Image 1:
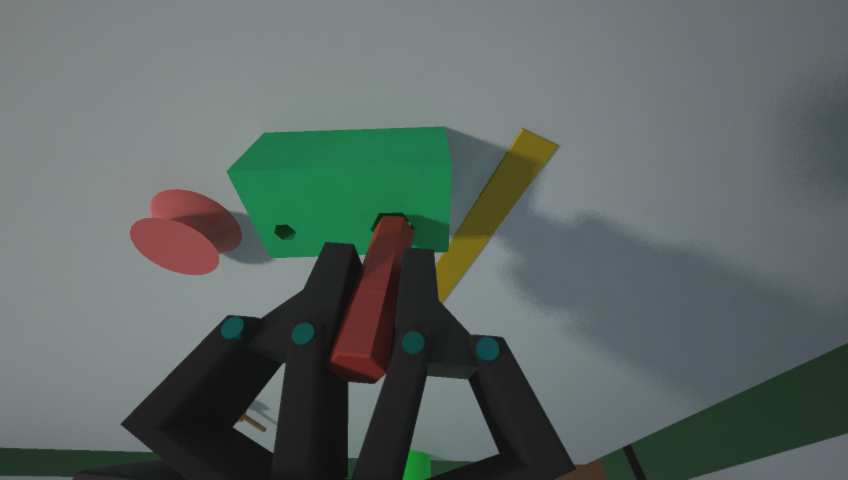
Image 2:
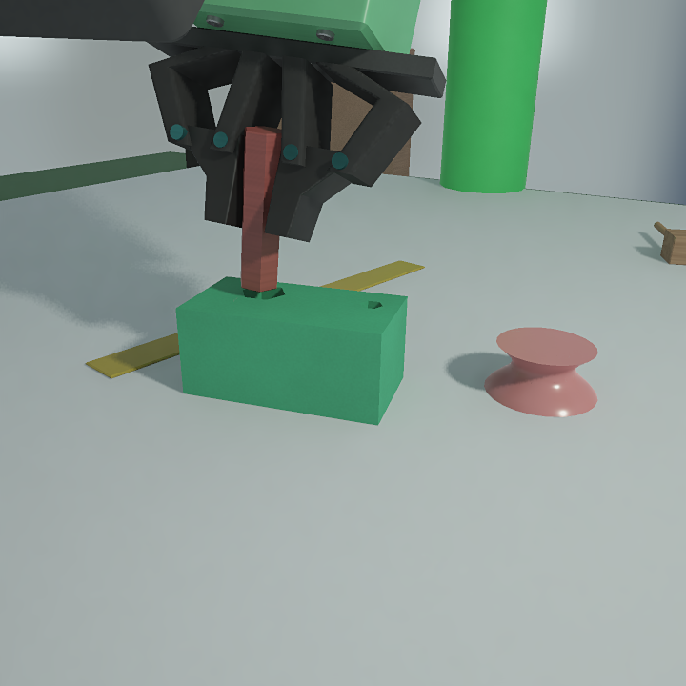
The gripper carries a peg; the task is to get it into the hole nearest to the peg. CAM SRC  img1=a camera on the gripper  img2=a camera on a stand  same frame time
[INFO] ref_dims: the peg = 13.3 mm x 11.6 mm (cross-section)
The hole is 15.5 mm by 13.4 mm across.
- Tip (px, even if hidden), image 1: [394, 230]
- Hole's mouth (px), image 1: [392, 228]
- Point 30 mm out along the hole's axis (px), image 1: [386, 296]
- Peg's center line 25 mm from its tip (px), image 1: [380, 283]
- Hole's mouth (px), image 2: [263, 292]
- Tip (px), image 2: [258, 284]
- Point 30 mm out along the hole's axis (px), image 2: [260, 202]
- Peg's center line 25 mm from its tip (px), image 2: [261, 211]
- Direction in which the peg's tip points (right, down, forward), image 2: [-0.10, 0.88, 0.46]
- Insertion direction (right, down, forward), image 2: [-0.01, 0.92, 0.39]
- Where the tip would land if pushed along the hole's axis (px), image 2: [258, 293]
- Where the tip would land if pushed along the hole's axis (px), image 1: [395, 224]
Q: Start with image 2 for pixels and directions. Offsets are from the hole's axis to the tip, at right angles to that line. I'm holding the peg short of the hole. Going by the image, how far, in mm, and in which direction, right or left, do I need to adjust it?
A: 2 mm, right
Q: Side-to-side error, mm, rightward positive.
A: -2 mm
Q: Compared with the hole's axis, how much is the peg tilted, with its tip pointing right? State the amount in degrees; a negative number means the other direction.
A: -4.2
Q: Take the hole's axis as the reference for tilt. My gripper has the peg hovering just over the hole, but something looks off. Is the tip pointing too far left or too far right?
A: Too far left.
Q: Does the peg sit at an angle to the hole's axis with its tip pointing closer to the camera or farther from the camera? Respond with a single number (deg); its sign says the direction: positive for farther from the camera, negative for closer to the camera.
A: 5.0
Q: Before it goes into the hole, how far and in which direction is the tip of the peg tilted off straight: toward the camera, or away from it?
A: 5.0° away from the camera
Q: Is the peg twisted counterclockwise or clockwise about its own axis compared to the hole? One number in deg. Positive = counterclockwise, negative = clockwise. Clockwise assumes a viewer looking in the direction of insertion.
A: -2.6
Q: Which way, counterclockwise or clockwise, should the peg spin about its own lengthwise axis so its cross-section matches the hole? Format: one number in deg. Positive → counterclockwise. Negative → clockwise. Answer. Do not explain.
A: 2.6
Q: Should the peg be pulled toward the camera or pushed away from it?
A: pushed
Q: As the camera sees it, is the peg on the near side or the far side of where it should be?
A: the near side
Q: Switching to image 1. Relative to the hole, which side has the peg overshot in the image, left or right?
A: Right
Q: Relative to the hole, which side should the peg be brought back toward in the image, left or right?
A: Left
